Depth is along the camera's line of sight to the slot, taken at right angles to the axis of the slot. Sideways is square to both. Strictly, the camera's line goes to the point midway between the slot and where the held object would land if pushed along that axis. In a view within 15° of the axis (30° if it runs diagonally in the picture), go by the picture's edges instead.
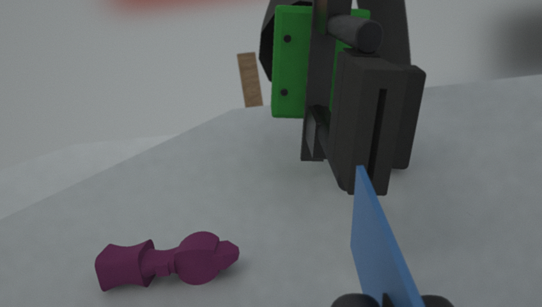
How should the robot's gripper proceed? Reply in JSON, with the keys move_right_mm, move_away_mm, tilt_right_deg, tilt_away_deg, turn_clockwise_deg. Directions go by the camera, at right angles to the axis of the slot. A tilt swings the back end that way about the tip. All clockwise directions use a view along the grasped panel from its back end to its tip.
{"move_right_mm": 17.3, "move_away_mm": -14.5, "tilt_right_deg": 4, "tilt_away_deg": -2, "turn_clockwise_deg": 4}
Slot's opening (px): (376, 136)
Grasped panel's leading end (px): (356, 207)
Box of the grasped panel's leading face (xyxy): [349, 165, 363, 245]
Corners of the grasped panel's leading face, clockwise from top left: (356, 165), (363, 165), (356, 245), (349, 245)
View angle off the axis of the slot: 26°
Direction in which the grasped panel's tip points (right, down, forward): [0.01, -0.44, 0.90]
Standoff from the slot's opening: 8.1 mm
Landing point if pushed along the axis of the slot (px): (350, 195)
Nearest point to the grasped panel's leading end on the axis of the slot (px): (383, 145)
